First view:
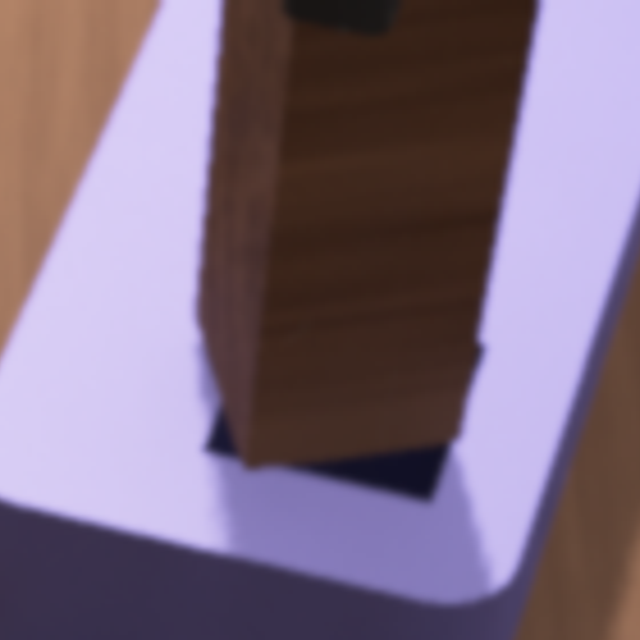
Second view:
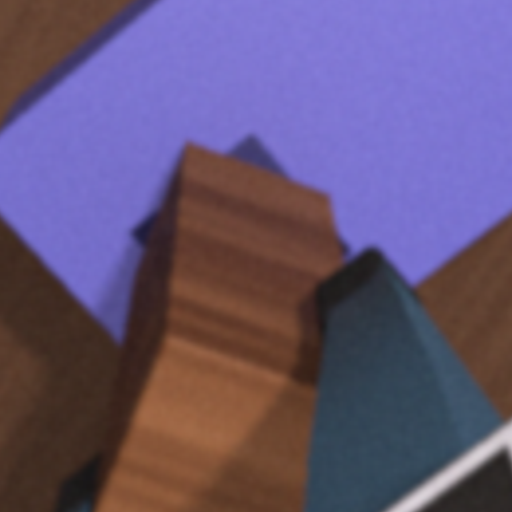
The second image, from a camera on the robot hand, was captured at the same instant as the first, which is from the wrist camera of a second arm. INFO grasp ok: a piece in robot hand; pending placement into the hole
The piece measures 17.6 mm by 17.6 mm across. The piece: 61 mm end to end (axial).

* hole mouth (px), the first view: [345, 397]
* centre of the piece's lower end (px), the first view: [325, 380]
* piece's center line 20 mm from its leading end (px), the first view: [352, 176]
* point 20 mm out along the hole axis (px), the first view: [374, 195]
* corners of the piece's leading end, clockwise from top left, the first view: [193, 319], [403, 290], [461, 443], [243, 474]
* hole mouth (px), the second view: [241, 242]
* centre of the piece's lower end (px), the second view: [230, 234]
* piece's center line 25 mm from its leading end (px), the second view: [231, 310]
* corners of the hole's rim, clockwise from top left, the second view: [127, 232], [252, 132], [353, 252], [230, 347]
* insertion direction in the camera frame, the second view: [-0.03, -0.33, 0.94]
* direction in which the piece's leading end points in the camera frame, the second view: [-0.03, -0.33, 0.94]
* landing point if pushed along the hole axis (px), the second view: [230, 231]
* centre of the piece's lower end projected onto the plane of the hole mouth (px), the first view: [323, 393]
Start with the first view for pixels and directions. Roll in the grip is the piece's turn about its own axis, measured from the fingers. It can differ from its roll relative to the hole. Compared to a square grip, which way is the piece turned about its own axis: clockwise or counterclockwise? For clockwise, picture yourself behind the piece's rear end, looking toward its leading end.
counterclockwise
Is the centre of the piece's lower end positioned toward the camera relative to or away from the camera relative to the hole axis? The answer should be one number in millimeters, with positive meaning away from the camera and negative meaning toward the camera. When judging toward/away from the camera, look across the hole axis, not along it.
0.2
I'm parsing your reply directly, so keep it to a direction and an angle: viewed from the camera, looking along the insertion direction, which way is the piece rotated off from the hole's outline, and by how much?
counterclockwise 29°
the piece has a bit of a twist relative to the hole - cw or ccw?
ccw
